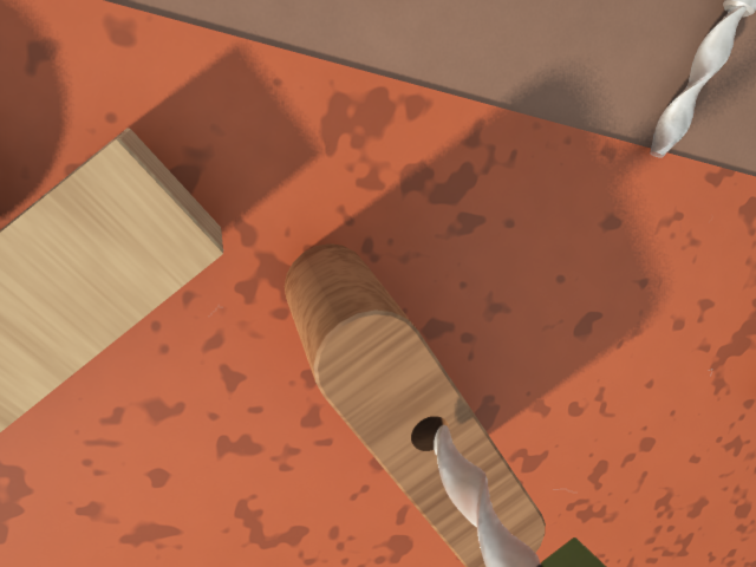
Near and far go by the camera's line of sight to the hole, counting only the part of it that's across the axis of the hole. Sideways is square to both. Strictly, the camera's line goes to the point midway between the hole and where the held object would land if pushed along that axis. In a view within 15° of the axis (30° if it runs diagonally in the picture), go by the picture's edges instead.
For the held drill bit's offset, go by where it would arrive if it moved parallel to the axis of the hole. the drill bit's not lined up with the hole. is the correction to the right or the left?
to the left

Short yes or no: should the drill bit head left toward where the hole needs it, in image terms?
Yes

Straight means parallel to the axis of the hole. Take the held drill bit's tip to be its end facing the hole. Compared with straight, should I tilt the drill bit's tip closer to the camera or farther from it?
Closer to the camera.

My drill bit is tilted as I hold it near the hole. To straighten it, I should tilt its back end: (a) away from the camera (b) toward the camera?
a
